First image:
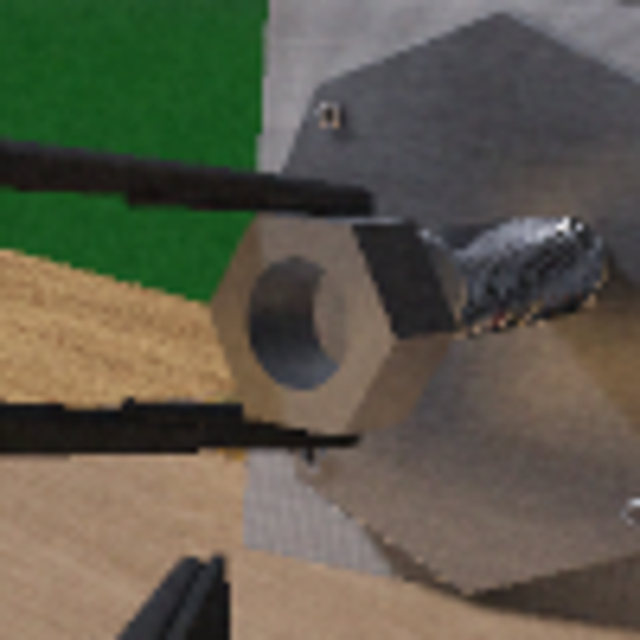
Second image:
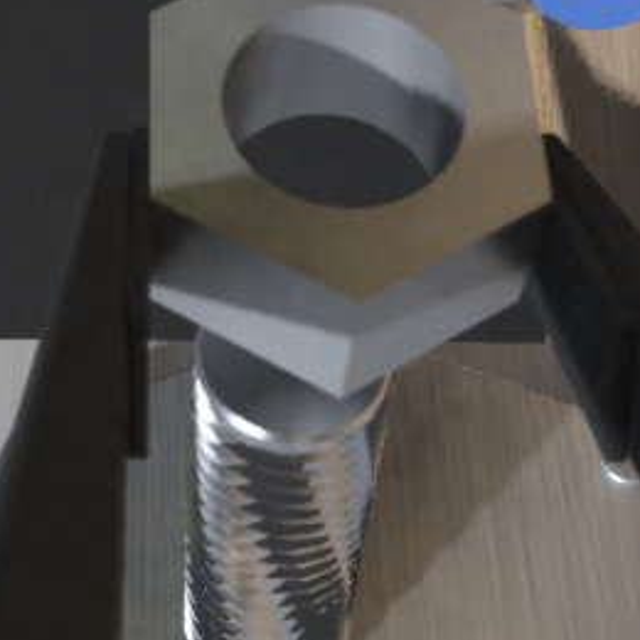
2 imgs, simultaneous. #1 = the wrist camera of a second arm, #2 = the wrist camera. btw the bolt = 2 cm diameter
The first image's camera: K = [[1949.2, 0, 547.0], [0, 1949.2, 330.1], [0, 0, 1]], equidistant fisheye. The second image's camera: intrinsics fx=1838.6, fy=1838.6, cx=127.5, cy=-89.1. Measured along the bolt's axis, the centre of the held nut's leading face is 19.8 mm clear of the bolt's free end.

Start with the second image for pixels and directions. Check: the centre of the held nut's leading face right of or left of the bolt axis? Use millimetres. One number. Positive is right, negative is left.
2
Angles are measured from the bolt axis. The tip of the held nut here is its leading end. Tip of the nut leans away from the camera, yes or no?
Yes
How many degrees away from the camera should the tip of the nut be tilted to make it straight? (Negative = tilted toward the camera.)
-6°
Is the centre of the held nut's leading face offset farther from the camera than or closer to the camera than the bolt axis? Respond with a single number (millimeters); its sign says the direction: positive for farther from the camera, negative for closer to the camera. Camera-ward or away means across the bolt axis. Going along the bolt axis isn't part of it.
3
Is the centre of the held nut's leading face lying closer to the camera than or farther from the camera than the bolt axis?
farther
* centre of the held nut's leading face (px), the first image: (364, 314)
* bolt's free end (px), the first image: (412, 290)
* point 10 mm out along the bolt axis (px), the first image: (382, 295)
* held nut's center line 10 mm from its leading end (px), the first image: (325, 320)
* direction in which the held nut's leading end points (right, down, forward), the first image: [0.52, -0.09, 0.85]
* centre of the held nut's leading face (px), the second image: (327, 208)
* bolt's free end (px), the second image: (293, 352)
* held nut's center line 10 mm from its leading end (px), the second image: (336, 148)
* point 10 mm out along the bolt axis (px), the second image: (299, 293)
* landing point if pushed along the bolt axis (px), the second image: (313, 330)
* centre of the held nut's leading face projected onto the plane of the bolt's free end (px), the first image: (424, 304)
